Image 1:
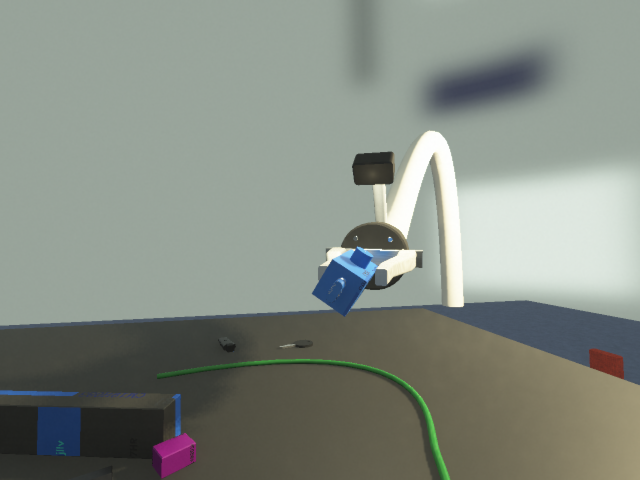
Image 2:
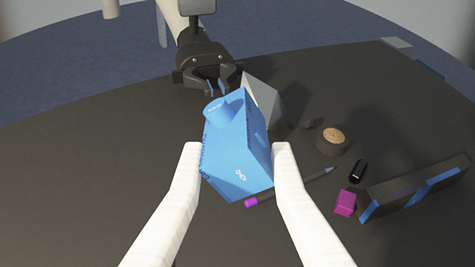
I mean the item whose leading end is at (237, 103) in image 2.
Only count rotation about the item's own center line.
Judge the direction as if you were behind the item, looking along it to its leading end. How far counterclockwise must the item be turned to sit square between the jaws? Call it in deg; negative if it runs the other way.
-31
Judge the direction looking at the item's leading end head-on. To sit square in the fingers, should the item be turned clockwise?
No
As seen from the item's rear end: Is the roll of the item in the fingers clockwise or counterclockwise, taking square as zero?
Counterclockwise
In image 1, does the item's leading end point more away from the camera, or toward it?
Toward
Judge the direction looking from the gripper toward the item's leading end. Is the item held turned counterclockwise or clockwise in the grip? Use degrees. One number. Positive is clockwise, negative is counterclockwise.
-31
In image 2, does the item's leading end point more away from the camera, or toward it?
Away
